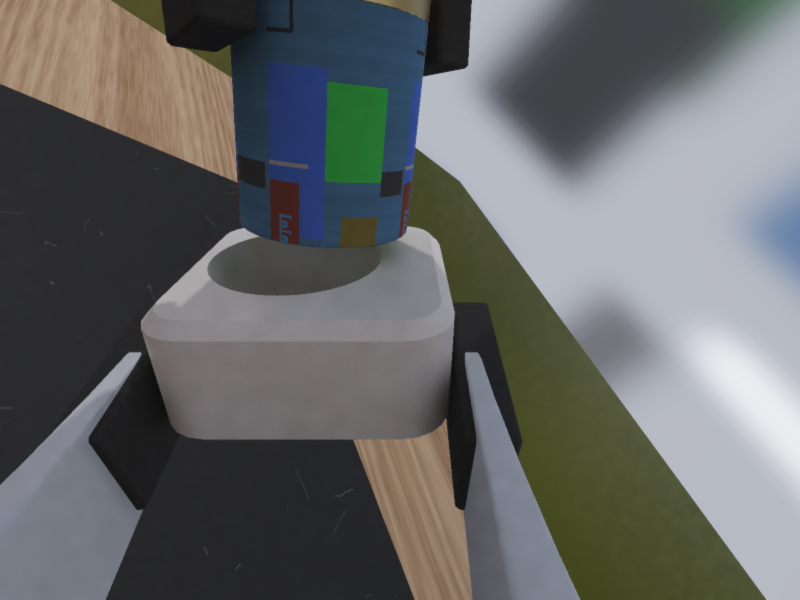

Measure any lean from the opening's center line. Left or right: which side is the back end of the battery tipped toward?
Right
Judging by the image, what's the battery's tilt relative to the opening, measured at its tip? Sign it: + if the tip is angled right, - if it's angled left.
-6°
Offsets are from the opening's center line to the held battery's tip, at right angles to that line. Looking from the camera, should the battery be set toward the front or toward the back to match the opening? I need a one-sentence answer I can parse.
It should be set toward the front.
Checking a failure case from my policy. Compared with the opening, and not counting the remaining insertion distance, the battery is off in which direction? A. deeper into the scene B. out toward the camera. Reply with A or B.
A
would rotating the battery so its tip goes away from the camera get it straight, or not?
yes
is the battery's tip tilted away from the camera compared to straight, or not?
no
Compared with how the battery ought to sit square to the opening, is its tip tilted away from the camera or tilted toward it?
Toward it
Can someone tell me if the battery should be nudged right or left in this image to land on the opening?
It should be nudged left.
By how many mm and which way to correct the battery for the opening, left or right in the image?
6.1 mm left
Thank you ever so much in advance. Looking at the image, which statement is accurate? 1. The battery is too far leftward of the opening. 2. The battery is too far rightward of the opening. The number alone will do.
2
